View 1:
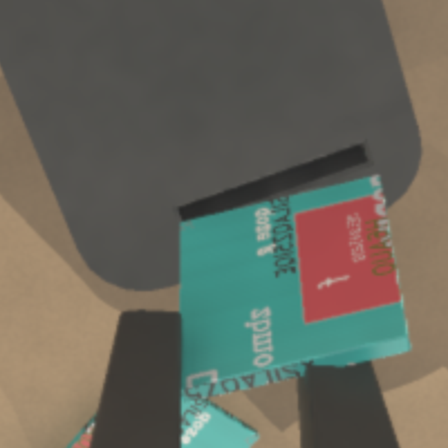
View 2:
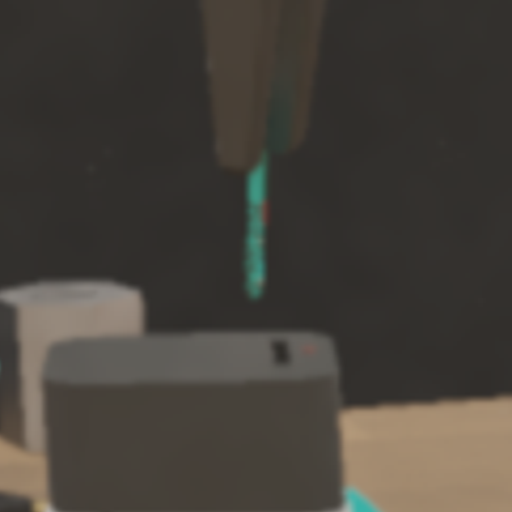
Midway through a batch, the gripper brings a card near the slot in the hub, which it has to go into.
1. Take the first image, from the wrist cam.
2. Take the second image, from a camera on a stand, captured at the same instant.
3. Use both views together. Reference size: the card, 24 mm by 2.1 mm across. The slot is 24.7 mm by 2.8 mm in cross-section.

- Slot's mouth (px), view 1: [273, 186]
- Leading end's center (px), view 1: [281, 205]
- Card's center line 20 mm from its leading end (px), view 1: [289, 302]
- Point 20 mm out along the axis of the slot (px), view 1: [300, 256]
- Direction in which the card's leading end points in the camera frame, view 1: [-0.06, -0.57, 0.82]
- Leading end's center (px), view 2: [255, 276]
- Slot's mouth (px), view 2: [280, 351]
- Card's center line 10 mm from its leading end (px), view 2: [256, 218]
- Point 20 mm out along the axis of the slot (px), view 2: [273, 232]
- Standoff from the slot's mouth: 12.8 mm
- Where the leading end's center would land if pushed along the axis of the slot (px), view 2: [259, 352]
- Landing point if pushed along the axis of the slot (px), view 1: [265, 162]

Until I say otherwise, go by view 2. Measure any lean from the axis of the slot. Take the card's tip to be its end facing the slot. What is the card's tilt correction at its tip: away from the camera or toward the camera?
The tip needs 8.2° toward the camera.

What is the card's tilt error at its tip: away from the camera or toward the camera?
The tip is off by 8.2° away from the camera.

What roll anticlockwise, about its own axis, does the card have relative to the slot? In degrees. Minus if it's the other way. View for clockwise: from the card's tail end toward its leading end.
-2.0

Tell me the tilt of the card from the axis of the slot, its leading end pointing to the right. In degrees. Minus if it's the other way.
-4.7

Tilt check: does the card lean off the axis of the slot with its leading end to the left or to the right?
Left

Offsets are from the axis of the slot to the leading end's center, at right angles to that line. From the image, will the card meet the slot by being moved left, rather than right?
No

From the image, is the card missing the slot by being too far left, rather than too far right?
Yes

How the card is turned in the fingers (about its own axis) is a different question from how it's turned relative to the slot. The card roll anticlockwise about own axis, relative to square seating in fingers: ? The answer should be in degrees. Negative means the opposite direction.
20.4

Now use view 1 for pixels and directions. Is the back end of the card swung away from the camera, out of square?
Yes
